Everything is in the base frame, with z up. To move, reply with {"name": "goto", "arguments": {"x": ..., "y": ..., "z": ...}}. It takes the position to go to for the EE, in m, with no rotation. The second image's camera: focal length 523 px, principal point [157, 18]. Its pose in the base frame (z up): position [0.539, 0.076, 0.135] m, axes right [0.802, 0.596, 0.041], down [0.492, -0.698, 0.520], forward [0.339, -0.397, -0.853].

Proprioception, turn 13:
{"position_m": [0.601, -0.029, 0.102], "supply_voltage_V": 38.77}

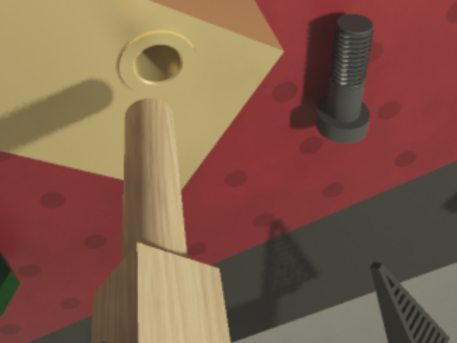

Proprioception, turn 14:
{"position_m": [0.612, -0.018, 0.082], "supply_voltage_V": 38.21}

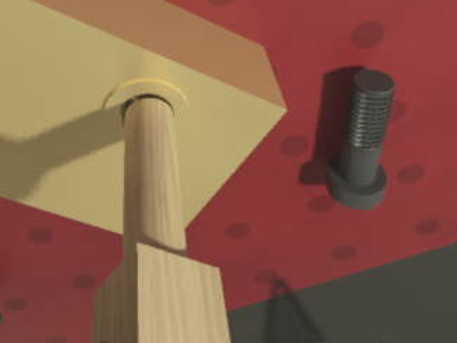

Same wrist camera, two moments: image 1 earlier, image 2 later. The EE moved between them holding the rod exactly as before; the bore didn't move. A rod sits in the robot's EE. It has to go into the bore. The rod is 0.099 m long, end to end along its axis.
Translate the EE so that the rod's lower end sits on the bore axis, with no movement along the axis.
{"name": "goto", "arguments": {"x": 0.612, "y": -0.019, "z": 0.082}}
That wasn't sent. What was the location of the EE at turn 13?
[0.601, -0.029, 0.102]
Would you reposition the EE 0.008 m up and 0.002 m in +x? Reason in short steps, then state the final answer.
Now at [0.612, -0.018, 0.082]
Move by [0.002, 0.000, 0.008]
x: 0.612 + 0.002 = 0.614
y: -0.018 + 0.000 = -0.018
z: 0.082 + 0.008 = 0.090
So: {"name": "goto", "arguments": {"x": 0.614, "y": -0.018, "z": 0.090}}
